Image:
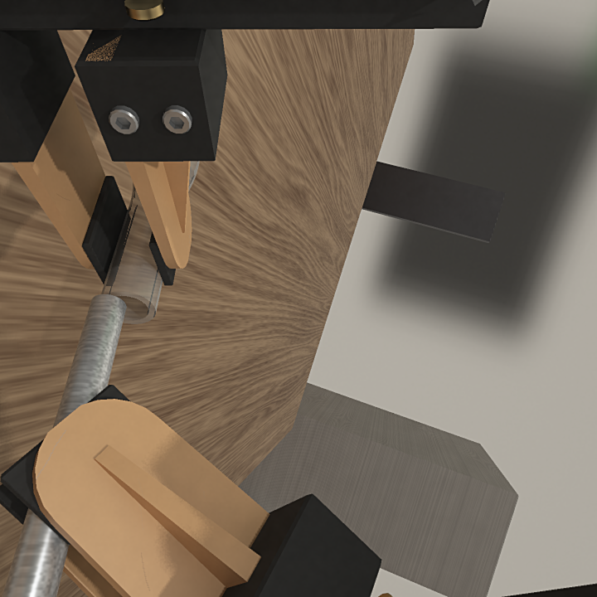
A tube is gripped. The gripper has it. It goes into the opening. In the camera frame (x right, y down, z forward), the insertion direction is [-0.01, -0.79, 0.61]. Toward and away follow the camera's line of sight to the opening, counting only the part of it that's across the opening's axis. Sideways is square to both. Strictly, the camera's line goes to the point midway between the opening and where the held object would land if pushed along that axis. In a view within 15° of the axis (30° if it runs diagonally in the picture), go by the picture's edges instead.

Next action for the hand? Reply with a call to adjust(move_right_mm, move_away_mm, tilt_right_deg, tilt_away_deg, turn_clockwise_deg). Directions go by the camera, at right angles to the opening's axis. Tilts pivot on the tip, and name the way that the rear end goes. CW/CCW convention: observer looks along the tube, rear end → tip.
adjust(3.8, 0.8, -1, 1, 0)
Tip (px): x=108, y=304
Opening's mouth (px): x=127, y=308
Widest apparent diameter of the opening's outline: 43 px
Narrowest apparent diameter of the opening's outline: 23 px
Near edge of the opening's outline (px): x=131, y=297
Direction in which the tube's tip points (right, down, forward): [-0.03, -0.79, 0.62]

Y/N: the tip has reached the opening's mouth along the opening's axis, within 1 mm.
Yes
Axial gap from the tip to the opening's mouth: 1 mm
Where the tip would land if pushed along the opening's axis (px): x=109, y=301
